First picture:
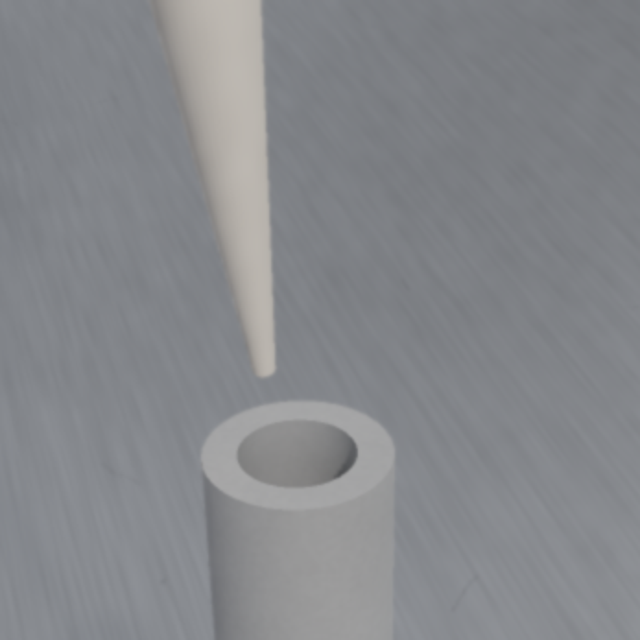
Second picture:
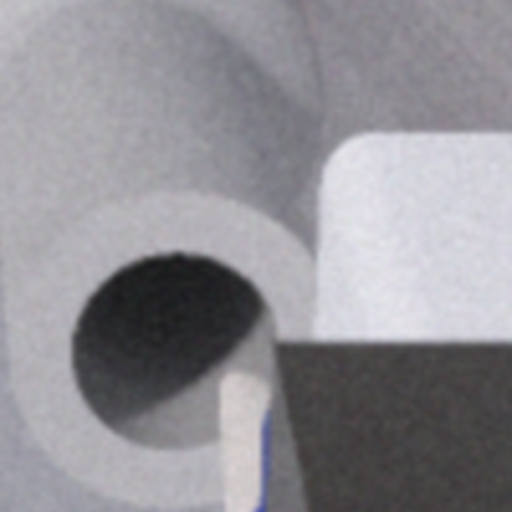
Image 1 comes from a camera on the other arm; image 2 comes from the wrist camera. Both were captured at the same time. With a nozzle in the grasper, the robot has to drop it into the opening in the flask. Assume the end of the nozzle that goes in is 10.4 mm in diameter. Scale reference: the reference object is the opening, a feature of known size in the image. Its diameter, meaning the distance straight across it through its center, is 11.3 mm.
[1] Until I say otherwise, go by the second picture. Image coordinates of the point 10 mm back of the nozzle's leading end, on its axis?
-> (259, 423)

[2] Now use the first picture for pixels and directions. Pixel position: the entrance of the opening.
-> (297, 452)

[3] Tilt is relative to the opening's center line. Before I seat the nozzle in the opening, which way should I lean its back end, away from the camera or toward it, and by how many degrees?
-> Away from the camera, by 8 degrees.

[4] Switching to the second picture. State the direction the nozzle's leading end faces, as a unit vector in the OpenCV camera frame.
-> [-0.02, -0.10, 1.00]

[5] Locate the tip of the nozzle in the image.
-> (239, 390)

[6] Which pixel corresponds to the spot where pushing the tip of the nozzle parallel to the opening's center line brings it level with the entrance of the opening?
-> (225, 337)

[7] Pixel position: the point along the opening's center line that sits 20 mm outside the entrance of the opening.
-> (203, 477)

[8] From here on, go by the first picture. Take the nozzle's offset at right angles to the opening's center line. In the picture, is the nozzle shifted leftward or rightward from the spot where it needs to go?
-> It's shifted leftward.

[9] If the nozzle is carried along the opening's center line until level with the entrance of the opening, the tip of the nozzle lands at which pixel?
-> (267, 451)

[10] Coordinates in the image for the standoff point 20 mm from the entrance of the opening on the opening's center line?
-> (290, 261)

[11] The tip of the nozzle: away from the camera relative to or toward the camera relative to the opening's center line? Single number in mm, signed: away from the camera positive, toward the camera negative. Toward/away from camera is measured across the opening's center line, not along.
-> 0.5

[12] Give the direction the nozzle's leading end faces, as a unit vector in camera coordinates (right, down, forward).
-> [0.19, 0.71, 0.67]

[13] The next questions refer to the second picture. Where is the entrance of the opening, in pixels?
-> (175, 352)

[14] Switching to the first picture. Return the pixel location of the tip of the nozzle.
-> (263, 369)

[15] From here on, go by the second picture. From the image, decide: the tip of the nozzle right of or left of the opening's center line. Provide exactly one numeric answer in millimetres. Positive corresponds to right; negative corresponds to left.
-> 2.8

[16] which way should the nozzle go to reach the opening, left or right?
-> left

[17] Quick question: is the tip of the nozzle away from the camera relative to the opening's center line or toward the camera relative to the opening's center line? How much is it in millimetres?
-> Toward, 0.1 mm
